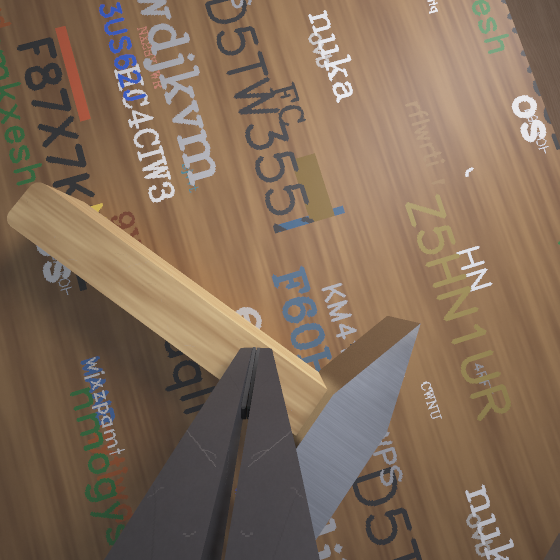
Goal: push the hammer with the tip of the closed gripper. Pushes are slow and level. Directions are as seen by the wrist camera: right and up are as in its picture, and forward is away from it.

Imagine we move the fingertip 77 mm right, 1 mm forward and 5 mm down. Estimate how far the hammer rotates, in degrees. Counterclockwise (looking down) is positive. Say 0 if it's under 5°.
-16

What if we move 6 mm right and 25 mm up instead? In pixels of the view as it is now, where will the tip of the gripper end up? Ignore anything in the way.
(267, 303)

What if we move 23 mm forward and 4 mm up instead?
(260, 332)
